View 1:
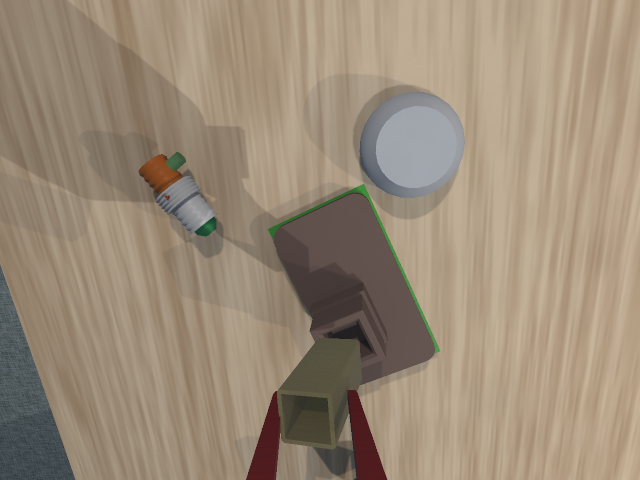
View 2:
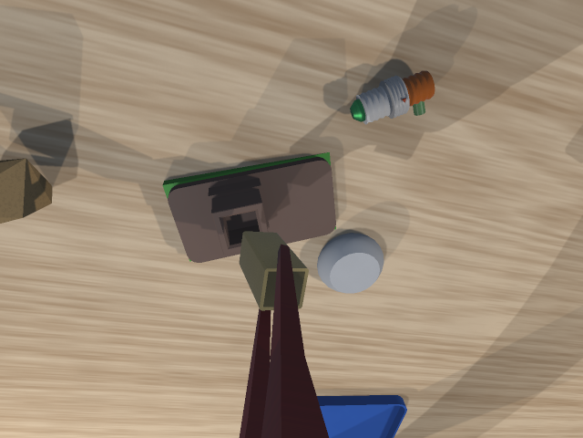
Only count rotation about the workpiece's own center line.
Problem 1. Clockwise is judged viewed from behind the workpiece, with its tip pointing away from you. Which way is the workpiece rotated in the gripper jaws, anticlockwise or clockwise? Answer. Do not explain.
anticlockwise

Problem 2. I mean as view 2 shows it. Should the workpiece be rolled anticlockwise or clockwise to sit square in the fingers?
clockwise
